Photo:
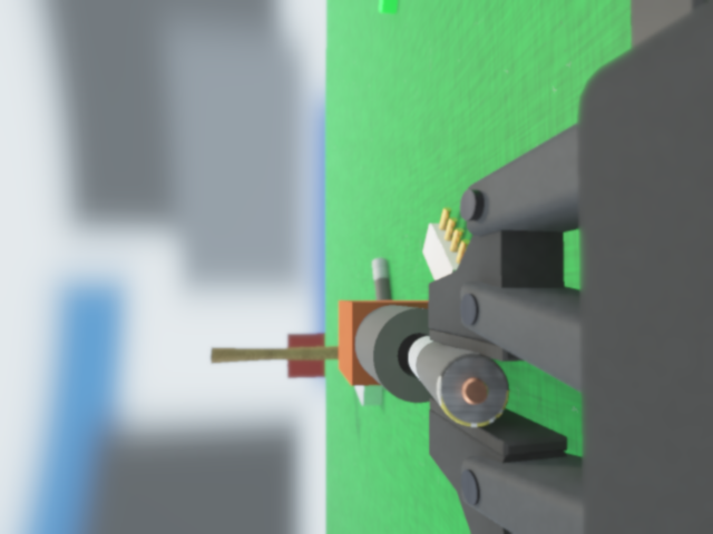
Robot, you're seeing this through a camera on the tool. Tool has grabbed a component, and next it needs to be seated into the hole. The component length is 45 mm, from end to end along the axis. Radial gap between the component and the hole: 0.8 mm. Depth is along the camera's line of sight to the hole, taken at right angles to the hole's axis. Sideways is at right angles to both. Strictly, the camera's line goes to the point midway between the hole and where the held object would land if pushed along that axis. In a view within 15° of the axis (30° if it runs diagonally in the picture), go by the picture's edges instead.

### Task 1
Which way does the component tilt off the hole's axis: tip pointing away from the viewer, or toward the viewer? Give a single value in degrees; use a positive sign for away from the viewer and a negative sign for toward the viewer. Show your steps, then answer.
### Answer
If it were straight, the component would be seen about 20° from end-on
It's seen about 10° from end-on
Its tail end leans 20 - 10 = 10° toward the viewer, so its tip points away from the viewer
So: +10

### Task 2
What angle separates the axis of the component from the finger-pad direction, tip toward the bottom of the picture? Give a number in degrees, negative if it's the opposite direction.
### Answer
+3

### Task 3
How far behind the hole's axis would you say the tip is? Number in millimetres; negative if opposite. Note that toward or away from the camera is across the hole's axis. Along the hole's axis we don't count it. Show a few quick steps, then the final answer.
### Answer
Tip at [430, 357], hole at [419, 355]
Gap along the axis ≈ 12.3 mm
Pushed straight in, it lands at [415, 351]
Its miss has a component of 5.1 px toward the viewer
Scale that way ≈ 3.59 px/mm
Offset = 5.1 / 3.59 = 1.4 mm
So: -1.4
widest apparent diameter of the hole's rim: 45 px
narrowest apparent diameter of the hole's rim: 43 px
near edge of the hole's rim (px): [399, 346]
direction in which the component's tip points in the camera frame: [0.03, 0.09, 1.00]
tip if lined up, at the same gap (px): [434, 362]
